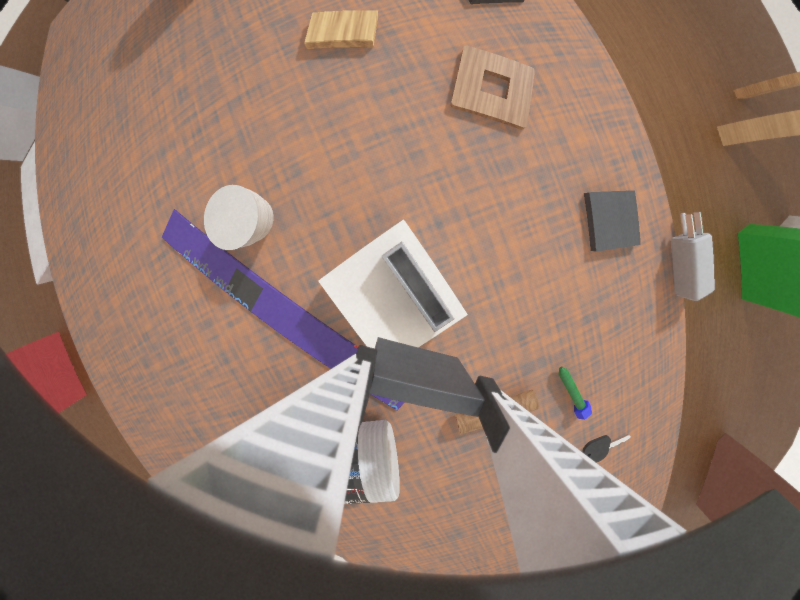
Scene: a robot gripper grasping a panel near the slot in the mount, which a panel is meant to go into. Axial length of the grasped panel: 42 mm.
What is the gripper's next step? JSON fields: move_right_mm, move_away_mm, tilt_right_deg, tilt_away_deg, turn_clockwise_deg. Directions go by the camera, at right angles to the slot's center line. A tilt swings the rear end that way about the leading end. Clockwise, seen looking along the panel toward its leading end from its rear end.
{"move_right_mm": 7.5, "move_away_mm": -27.3, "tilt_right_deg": -3, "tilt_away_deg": 2, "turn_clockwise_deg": 39}
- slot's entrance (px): [419, 288]
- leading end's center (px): [416, 354]
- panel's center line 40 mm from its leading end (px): [428, 395]
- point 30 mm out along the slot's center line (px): [425, 303]
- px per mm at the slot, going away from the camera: 2.3
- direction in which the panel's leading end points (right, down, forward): [-0.04, -0.16, 0.99]
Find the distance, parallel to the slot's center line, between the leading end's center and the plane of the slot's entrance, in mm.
Unclear when looking along the axis: probably 0 to 11 mm. A look from the side would help.
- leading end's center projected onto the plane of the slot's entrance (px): [415, 350]
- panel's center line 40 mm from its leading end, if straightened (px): [423, 400]
